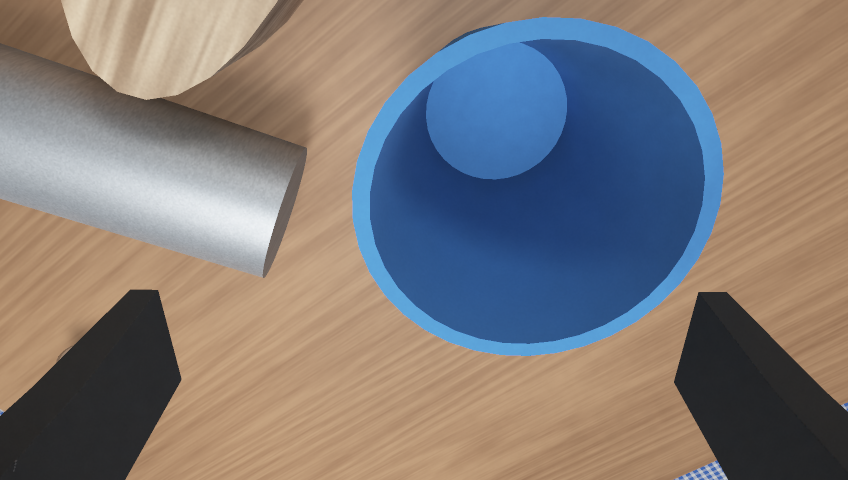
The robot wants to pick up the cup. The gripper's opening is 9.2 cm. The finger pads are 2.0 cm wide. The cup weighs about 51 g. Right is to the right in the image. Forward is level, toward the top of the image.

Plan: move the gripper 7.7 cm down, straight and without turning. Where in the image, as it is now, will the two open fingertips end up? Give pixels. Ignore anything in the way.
[274, 177] and [581, 178]

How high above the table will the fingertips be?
2.0 cm

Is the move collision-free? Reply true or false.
false

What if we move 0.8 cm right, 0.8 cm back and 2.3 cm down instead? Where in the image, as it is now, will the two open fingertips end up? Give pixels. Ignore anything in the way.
[254, 303] and [670, 305]

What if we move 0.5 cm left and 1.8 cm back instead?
[163, 410] and [638, 413]

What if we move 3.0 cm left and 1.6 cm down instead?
[55, 287] and [505, 289]

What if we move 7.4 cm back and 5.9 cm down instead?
[289, 403] and [565, 405]
